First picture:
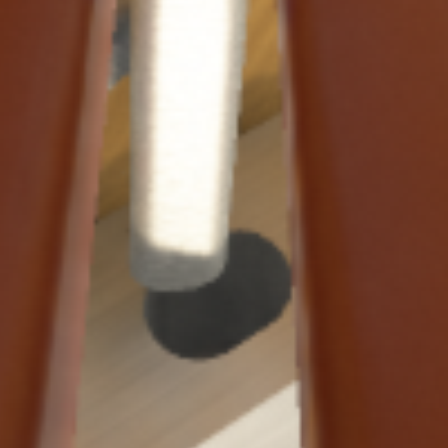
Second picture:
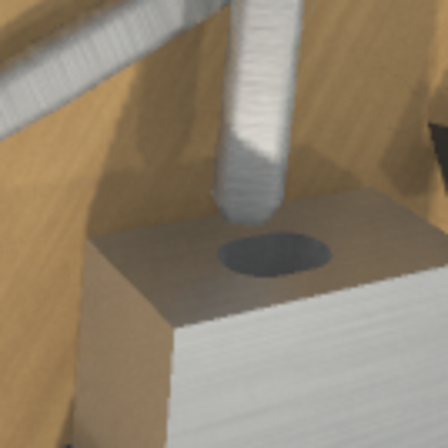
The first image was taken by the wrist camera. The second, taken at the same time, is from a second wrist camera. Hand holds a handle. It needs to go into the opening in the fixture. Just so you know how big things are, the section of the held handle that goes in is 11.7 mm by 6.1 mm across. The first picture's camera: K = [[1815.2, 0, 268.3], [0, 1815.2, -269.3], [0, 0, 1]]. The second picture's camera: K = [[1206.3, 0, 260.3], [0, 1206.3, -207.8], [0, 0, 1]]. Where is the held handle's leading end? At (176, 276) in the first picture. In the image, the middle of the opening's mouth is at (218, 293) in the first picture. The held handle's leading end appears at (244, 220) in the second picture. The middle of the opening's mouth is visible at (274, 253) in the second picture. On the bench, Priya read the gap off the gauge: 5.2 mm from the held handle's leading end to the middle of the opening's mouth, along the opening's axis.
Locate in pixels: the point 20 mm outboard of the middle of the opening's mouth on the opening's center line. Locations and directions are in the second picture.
(284, 132)
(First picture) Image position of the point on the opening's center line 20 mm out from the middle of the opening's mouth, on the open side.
(220, 220)
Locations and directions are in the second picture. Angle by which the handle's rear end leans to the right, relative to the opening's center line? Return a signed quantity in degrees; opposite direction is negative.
1.6
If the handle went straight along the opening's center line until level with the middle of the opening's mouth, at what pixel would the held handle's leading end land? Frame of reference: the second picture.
(242, 251)
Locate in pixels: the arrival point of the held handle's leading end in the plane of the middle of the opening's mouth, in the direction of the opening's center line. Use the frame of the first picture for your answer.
(176, 294)
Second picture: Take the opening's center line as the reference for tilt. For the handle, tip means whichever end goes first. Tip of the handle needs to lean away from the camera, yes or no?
Yes
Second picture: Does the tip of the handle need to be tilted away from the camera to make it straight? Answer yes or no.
yes
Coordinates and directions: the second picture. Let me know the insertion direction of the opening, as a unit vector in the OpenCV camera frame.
[-0.08, 0.99, 0.07]
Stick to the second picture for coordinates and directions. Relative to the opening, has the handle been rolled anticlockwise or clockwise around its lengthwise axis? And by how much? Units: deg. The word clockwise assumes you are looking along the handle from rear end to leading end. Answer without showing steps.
27.0° clockwise
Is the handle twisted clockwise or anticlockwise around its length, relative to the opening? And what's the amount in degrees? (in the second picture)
27.0° clockwise
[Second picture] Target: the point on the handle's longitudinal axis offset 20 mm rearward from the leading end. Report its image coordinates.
(257, 98)
